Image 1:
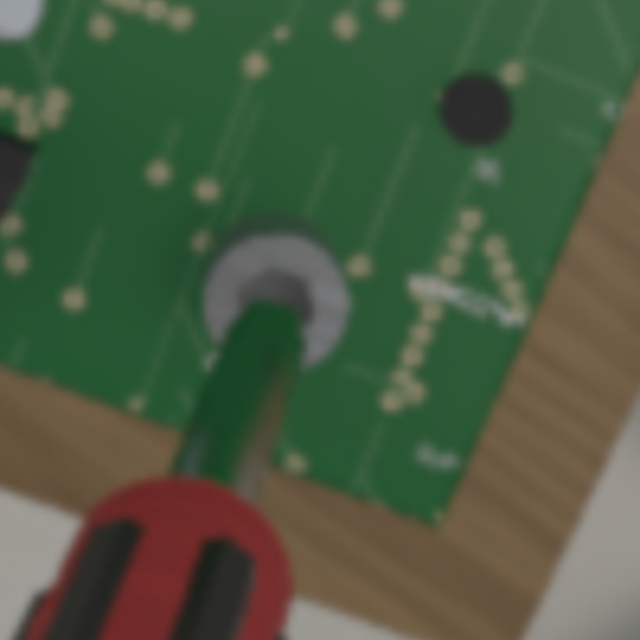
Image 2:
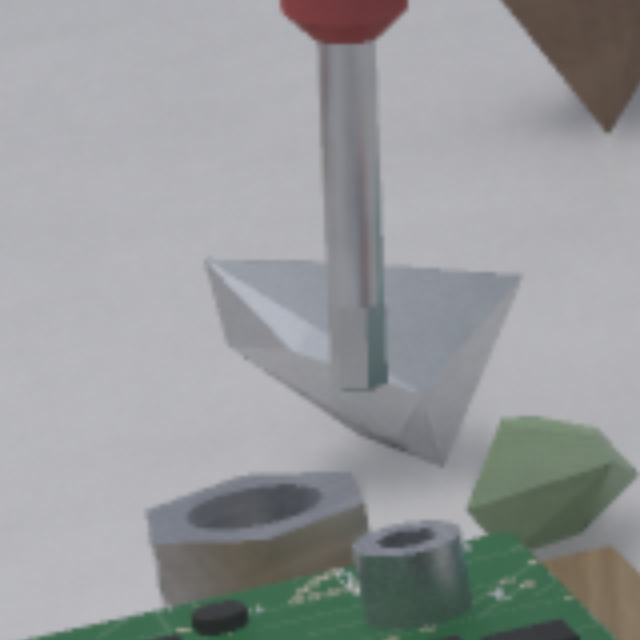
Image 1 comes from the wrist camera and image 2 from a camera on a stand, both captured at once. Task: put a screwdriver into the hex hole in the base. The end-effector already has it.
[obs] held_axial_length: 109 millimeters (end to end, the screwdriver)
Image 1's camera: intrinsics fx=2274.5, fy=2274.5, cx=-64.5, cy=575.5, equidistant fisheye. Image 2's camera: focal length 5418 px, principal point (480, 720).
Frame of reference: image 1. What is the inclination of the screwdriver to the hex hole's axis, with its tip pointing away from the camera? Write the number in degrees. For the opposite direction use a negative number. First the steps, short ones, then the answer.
If it were straight, the screwdriver would be seen about 17° from end-on
It's seen about 21° from end-on
Its back end leans 21 - 17 = 4° away from the camera, so its tip points towards the camera
Answer: -4
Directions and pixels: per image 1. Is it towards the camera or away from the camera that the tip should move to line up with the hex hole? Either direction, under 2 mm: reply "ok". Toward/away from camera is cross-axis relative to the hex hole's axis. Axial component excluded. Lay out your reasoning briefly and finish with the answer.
Image 1: tip at (268, 333), hex hole at (275, 305)
Image 2: tip at (359, 384), hex hole at (406, 538)
Let g be the gap along the axis, d the offset away from image 1's camera, and s the offset to the right in image 1
s ≈ -0.8 mm
In image 1 it looks 2.1 mm out along the axis: 0.28 g + 0.96 d + 0.01 s = 2.1
In image 2 it looks 17.4 mm out along the axis: 0.96 g + 0.17 d + 0.23 s = 17.4
Solving: g = 18.9 mm, d = -3.3 mm
Answer: Away
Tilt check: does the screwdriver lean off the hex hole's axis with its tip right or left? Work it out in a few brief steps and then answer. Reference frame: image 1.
Tip at (268, 333)
30 mm back along its center line: (211, 493)
If it were straight, that would be at (276, 469)
The difference has a component of 67.2 px left
At about 15.59 px/mm, that's 67.2 / 15.59 = 4.3 mm
Its back end leans asin(4.3 / 30) = 8° that way, so its tip points right
Answer: Right
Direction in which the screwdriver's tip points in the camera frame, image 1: [0.25, -0.44, 0.86]
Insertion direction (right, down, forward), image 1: [0.12, -0.39, 0.91]
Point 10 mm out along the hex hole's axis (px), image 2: (392, 452)
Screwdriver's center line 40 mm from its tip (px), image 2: (345, 31)
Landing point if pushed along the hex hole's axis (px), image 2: (387, 548)
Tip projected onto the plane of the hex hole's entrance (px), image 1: (263, 267)
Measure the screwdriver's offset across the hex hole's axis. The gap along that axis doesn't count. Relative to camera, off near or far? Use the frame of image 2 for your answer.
Near
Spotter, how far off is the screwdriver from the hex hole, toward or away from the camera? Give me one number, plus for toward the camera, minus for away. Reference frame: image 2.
+2.6 mm
